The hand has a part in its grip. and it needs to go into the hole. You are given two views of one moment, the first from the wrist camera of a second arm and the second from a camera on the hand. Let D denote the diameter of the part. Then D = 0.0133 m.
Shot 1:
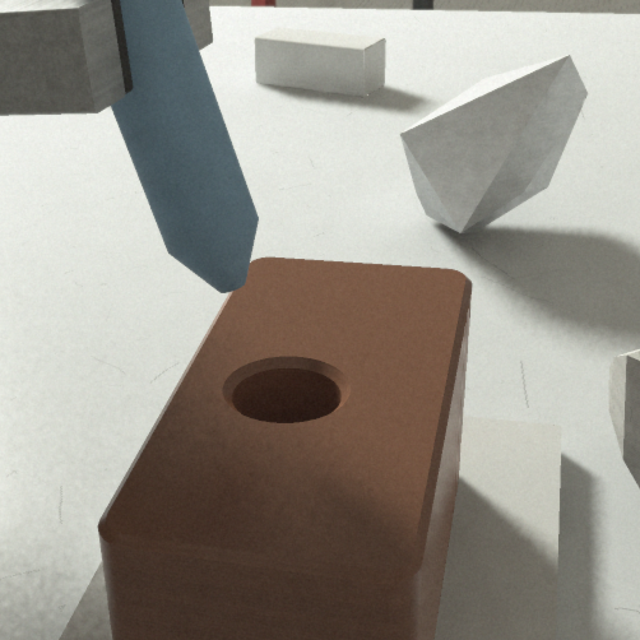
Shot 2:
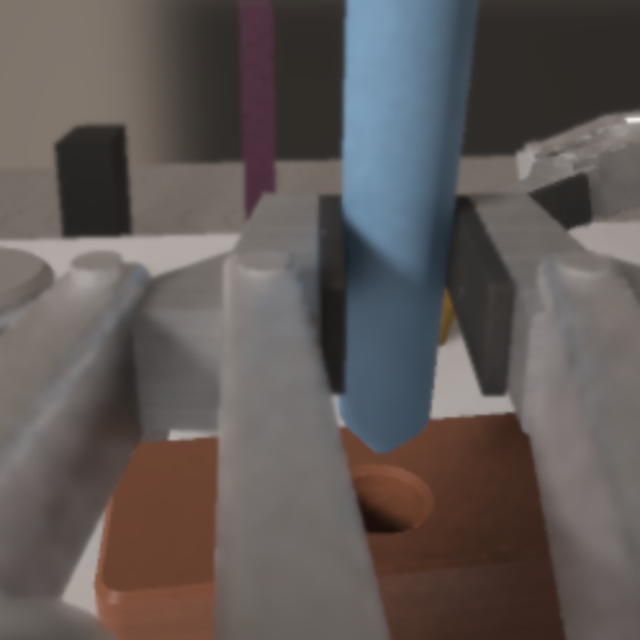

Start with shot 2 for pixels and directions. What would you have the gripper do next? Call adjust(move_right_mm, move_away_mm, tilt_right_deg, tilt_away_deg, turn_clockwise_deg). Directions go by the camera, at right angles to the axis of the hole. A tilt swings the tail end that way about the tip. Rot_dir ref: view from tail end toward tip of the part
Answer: adjust(-0.5, 7.8, -2, 18, 0)
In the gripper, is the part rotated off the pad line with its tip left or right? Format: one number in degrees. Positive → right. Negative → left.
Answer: 0
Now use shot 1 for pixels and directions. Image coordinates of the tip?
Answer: (232, 286)
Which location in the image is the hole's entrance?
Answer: (286, 388)
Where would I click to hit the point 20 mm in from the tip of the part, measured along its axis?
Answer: (182, 152)
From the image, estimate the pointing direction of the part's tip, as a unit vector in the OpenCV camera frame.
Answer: [0.35, 0.87, 0.36]
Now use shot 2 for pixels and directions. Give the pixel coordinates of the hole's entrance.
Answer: (377, 496)
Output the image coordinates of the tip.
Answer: (381, 442)
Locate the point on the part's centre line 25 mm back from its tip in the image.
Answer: (390, 318)
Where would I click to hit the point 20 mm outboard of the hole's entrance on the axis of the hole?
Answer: (379, 386)
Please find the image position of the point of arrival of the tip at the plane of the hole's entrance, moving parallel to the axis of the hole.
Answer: (380, 528)
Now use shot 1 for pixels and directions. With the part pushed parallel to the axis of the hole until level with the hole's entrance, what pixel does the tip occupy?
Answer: (236, 378)
